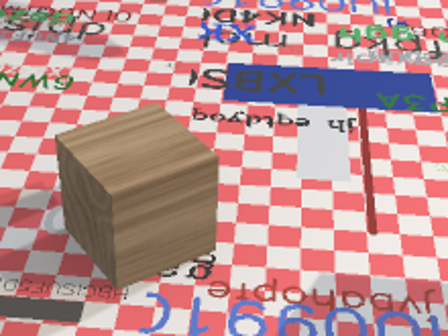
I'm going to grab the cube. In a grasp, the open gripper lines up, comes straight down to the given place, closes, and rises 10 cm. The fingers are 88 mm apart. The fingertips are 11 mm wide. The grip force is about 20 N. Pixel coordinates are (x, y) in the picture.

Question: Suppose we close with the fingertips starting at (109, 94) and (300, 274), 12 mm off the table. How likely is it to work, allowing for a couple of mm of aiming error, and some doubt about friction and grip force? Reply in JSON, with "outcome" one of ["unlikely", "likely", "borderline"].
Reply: {"outcome": "borderline"}
